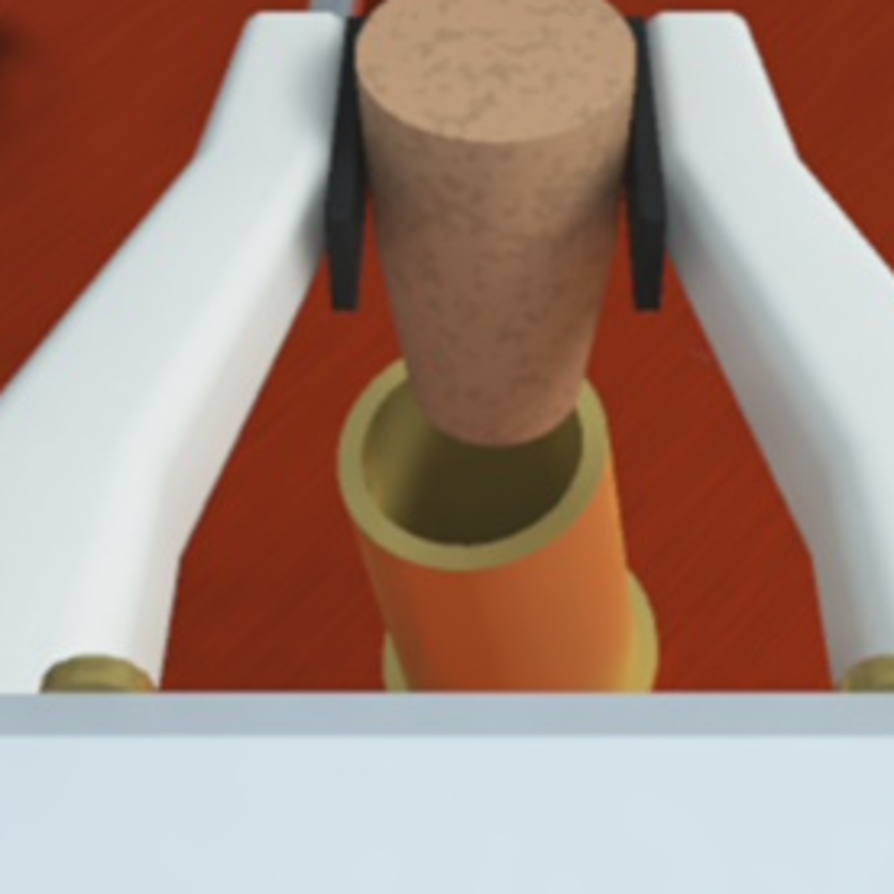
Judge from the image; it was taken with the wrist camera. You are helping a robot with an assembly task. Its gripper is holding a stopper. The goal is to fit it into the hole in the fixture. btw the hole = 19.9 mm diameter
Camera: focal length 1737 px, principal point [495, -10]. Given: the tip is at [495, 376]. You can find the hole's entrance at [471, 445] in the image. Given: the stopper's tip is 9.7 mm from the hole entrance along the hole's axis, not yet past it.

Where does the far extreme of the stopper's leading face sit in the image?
[480, 314]

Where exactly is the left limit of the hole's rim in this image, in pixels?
[362, 471]

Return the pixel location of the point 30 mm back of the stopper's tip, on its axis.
[495, 105]

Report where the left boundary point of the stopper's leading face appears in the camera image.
[410, 388]

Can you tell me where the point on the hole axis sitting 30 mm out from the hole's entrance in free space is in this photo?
[420, 224]

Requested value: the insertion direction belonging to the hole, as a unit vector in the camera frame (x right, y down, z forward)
[0.12, 0.74, 0.66]

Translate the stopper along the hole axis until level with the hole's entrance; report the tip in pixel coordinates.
[509, 441]

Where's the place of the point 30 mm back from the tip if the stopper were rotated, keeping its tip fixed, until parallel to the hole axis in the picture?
[444, 133]

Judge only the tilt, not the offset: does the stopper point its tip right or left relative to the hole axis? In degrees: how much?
Left, 8°

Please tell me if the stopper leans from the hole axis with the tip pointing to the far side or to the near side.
Near side

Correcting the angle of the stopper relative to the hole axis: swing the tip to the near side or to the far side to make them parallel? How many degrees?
Far side, 4°

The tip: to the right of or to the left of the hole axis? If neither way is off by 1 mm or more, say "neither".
Right
